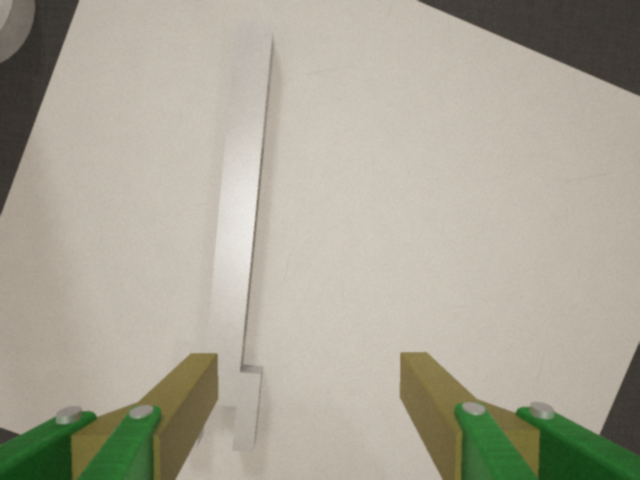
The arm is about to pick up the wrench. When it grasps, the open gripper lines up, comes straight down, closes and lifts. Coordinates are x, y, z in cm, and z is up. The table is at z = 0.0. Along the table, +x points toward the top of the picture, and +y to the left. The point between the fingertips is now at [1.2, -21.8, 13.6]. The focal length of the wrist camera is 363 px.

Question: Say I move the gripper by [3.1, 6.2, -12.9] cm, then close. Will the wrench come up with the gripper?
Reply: Yes.
